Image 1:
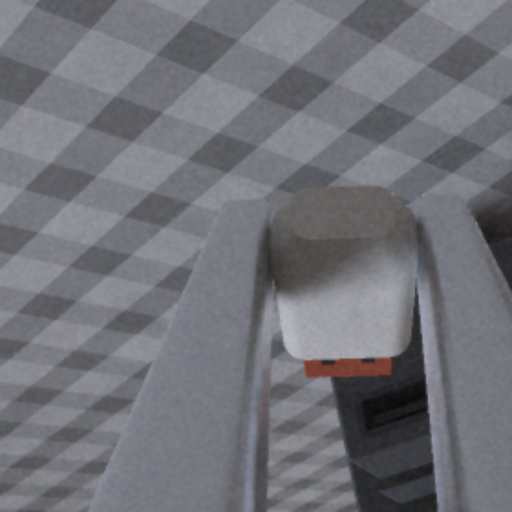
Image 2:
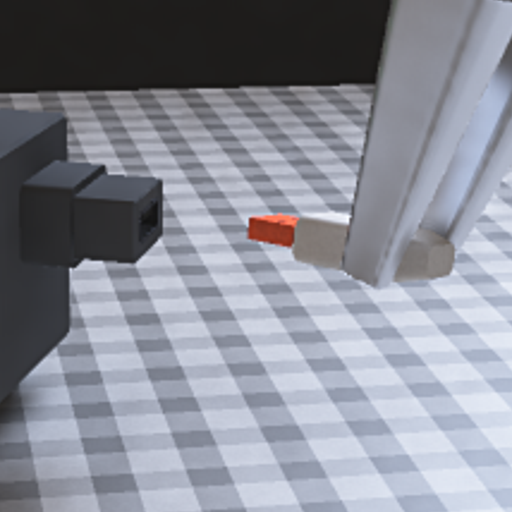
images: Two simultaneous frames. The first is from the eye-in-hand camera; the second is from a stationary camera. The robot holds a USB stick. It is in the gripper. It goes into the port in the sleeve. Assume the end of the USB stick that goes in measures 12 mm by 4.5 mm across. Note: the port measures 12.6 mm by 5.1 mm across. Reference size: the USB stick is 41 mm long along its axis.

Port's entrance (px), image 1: (399, 404)
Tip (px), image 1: (348, 361)
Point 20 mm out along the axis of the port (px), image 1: (352, 367)
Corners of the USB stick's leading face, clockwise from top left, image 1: (305, 348), (390, 345), (391, 375), (305, 378)
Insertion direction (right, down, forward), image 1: [0.36, 0.40, 0.85]
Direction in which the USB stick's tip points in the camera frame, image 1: [-0.01, 0.49, 0.87]
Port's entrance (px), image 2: (149, 220)
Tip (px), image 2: (263, 226)
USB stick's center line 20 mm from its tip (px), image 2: (347, 242)
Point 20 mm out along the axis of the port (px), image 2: (243, 227)
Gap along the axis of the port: 25 mm
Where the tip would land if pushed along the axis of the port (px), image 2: (147, 217)
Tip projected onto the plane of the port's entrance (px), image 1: (406, 407)

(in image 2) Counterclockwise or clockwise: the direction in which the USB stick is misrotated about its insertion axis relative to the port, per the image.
clockwise

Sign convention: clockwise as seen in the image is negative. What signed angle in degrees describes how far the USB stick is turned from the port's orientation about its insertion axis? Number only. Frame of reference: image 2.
-10

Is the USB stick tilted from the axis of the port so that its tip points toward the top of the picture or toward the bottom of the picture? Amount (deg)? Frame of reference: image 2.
5 degrees up

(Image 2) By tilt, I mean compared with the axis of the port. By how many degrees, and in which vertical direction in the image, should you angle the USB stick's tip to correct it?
5° down

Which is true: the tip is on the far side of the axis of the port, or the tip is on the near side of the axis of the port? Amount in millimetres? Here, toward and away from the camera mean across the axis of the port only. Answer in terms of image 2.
1 mm to the near side

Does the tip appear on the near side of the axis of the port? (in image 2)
Yes

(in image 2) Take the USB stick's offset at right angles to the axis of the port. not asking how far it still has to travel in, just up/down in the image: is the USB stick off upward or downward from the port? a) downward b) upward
b

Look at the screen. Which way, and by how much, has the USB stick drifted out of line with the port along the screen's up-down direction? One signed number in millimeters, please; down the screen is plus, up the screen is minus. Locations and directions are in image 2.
-1 mm

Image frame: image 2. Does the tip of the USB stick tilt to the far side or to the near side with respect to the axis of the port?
Far side

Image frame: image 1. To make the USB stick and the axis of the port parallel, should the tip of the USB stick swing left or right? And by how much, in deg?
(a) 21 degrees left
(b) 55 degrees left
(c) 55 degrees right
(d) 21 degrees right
d

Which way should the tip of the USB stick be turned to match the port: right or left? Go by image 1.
Right
